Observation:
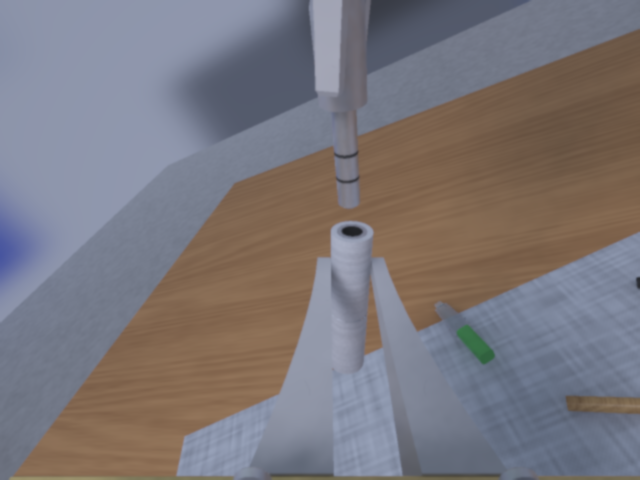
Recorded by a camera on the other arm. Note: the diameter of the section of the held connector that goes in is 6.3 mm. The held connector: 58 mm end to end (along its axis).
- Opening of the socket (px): (352, 231)
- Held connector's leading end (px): (349, 204)
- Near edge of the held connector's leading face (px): (349, 208)
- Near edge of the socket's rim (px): (351, 236)
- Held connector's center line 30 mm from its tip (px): (343, 102)
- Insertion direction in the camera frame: [0.00, 0.86, 0.51]
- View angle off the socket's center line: 59.9°
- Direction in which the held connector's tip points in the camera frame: [0.09, 0.77, 0.63]
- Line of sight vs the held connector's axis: 55.4°
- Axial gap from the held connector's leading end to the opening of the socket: 9.9 mm
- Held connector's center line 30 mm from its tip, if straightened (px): (353, 97)
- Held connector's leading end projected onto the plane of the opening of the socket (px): (348, 233)
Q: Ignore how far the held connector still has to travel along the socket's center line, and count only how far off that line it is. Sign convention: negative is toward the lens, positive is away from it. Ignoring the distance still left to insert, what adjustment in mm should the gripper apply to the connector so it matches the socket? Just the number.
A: 1.5
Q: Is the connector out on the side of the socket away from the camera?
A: No
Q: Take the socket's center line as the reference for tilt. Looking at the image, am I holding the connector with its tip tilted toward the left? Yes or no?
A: No
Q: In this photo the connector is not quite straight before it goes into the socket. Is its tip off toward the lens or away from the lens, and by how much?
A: Away from the lens, 8.6°
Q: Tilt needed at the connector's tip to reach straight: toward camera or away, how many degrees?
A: Toward, 8.6°
